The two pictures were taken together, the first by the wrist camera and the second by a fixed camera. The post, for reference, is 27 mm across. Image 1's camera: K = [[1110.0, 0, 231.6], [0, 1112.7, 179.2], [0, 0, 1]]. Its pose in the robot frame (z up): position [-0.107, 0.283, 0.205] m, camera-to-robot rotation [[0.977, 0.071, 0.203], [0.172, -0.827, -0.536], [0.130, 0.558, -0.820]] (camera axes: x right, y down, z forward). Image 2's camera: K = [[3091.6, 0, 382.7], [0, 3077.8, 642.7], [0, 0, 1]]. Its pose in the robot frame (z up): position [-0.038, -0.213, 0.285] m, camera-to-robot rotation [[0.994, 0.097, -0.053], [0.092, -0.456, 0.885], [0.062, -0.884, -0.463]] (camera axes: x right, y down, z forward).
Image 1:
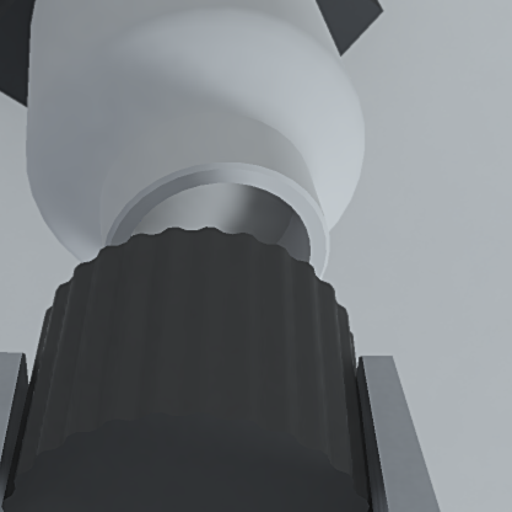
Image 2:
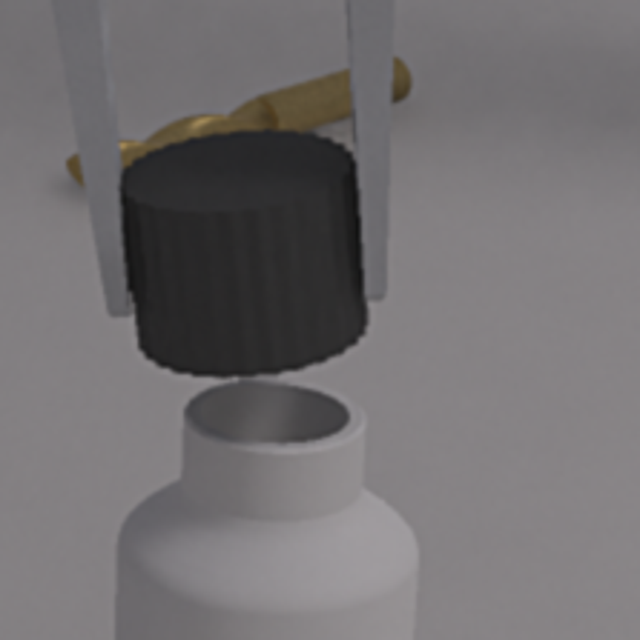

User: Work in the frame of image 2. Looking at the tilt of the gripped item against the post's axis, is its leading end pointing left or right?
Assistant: Right
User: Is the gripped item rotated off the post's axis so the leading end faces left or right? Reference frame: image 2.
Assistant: Right
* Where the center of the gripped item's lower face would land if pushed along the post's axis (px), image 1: [185, 273]
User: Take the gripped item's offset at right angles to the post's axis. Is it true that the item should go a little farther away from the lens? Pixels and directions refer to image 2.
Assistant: Yes
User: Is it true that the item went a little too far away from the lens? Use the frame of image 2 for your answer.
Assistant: No
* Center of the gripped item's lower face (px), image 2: [253, 331]
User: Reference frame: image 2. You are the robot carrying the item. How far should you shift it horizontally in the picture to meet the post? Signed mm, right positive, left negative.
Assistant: +4 mm
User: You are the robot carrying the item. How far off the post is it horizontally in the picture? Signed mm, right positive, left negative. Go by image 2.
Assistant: -4 mm
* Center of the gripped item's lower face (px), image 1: [197, 350]
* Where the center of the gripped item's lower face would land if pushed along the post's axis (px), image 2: [249, 416]
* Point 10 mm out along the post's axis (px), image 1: [228, 316]
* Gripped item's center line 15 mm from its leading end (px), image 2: [243, 235]
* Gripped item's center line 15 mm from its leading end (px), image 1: [191, 458]
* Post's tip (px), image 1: [218, 260]
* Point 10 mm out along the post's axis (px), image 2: [278, 350]
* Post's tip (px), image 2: [275, 413]
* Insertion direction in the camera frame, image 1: [-0.13, -0.56, 0.82]
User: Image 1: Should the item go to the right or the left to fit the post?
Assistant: It should go to the right.
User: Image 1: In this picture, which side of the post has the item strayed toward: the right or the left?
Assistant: It has strayed toward the left.
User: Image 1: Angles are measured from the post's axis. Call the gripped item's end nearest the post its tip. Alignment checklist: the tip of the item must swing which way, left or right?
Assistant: left
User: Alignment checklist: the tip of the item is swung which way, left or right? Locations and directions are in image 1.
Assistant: right
